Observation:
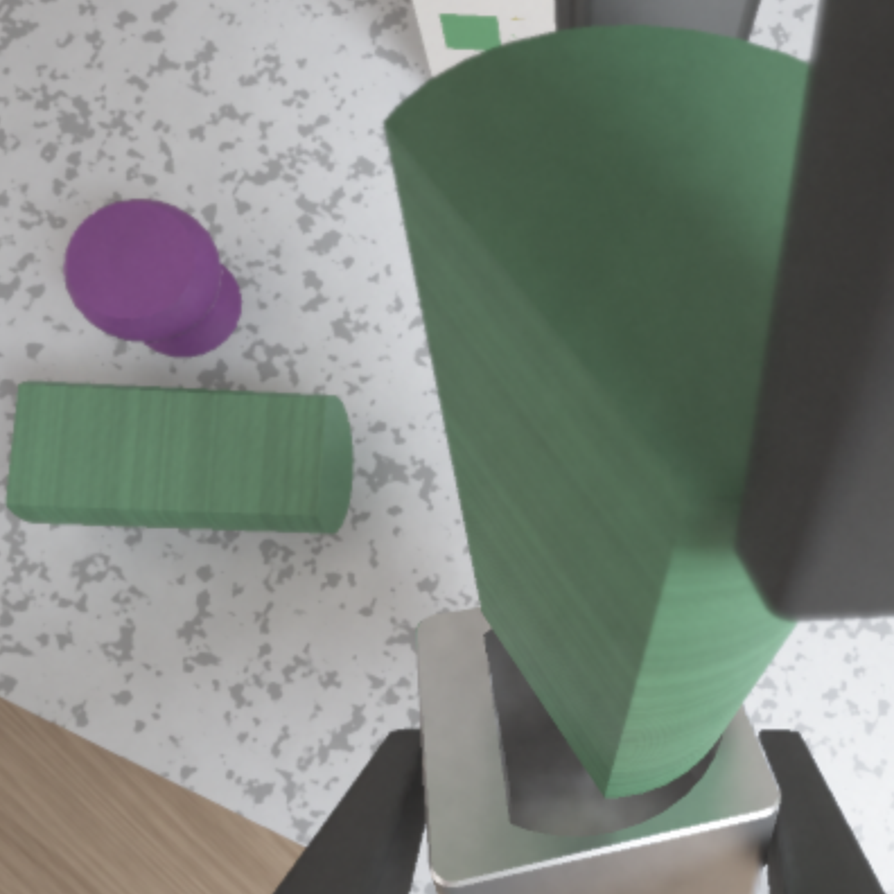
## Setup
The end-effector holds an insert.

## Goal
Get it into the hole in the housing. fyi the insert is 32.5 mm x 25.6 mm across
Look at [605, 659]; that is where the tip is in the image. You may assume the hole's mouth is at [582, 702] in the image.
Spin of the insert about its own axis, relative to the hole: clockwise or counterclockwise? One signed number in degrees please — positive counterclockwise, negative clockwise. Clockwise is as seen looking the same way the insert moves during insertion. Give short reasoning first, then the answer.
Across its tip, its midline runs from [514, 717] to [689, 605]
Matched to the hole, that would run from [499, 678] to [706, 640]
So it's rolled about 23° counterclockwise
Final answer: 23
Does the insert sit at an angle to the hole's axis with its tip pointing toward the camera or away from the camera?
Away
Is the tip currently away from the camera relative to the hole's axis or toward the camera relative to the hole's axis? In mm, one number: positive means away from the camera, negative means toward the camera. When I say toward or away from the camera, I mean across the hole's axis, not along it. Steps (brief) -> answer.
Tip at [605, 659], hole at [582, 702]
Gap along the axis ≈ 5.9 mm
Pushed straight in, it lands at [606, 689]
Its miss has a component of 11.7 px away from the camera
Scale that way ≈ 6.49 px/mm
Offset = 11.7 / 6.49 = 1.8 mm
Final answer: 1.8
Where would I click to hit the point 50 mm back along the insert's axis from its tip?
[646, 406]
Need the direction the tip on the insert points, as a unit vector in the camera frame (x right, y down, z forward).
[-0.10, 0.47, 0.88]
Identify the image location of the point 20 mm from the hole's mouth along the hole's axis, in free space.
[575, 588]
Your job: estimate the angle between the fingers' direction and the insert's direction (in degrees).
27°
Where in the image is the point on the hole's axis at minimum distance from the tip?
[580, 672]
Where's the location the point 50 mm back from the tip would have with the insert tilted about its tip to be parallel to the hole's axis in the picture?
[594, 254]
